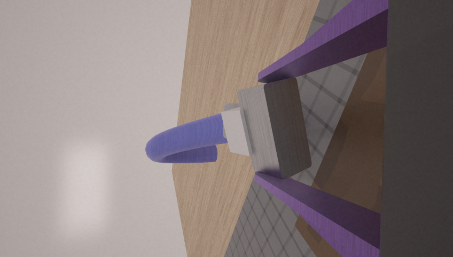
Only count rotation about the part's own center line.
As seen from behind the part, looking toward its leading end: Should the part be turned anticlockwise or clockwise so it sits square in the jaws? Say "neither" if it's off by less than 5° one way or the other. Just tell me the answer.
clockwise
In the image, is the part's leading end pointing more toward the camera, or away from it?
away
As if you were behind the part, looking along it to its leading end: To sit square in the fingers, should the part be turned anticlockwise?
no
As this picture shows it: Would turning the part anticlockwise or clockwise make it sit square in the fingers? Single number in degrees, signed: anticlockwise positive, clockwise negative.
-16.7
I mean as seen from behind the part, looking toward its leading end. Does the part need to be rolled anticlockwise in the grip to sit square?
no
